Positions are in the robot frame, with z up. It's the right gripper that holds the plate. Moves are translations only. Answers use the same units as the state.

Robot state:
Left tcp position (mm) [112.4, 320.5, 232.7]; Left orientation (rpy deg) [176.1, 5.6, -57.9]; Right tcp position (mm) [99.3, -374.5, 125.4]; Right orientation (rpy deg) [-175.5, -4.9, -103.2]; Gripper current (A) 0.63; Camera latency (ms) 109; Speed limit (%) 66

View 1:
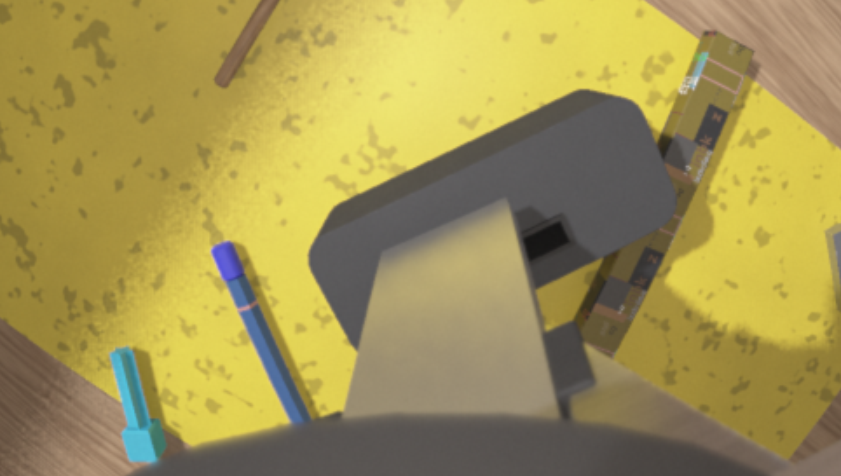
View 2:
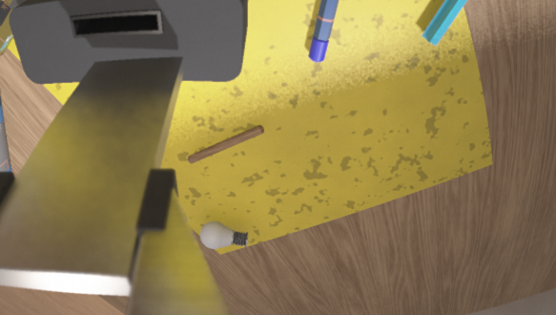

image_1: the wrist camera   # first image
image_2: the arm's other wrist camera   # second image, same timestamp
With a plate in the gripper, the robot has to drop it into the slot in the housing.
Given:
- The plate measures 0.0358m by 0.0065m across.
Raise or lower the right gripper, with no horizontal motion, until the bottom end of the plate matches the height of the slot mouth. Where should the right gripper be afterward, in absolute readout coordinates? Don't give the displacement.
[99.3, -374.5, 117.8]
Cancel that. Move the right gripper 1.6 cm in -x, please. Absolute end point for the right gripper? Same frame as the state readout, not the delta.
[83.3, -374.5, 125.4]
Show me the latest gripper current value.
0.63 A
